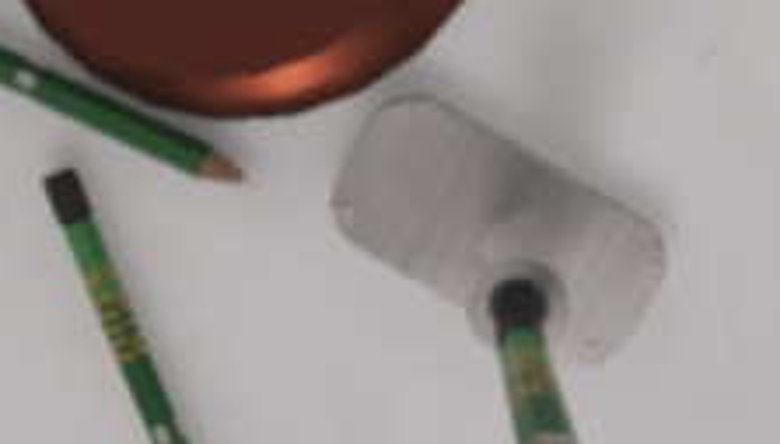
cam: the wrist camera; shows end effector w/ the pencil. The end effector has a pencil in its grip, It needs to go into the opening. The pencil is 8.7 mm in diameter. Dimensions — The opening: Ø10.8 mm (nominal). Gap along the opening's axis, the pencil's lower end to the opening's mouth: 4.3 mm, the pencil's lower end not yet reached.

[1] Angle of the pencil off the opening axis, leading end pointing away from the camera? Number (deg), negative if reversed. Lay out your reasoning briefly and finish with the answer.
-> Leading end at [517, 331]
50 mm back along its center line: [543, 426]
If it were straight, that would be at [500, 429]
The difference has a component of 9.6 px towards the camera
At about 6.43 px/mm, that's 9.6 / 6.43 = 1.5 mm
Its rear end leans asin(1.5 / 50) = 2° that way, so its leading end points away from the camera
Answer: +2

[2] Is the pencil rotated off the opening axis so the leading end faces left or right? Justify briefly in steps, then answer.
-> Leading end at [517, 331]
50 mm back along its center line: [543, 426]
If it were straight, that would be at [500, 429]
The difference has a component of 41.3 px right
At about 6.94 px/mm, that's 41.3 / 6.94 = 6.0 mm
Its rear end leans asin(6.0 / 50) = 7° that way, so its leading end points left
Answer: Left

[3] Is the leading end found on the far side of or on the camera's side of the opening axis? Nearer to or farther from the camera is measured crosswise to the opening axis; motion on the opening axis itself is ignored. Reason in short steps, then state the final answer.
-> Leading end at [517, 331], opening at [517, 308]
Gap along the axis ≈ 4.3 mm
Pushed straight in, it lands at [518, 325]
Its miss has a component of 16.5 px away from the camera
Scale that way ≈ 5.23 px/mm
Offset = 16.5 / 5.23 = 3.2 mm
Answer: Far side
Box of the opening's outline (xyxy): [488, 280, 547, 336]
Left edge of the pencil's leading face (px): [499, 329]
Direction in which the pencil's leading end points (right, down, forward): [-0.04, -0.09, 1.00]
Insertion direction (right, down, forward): [0.09, -0.10, 0.99]
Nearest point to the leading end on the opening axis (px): [516, 314]
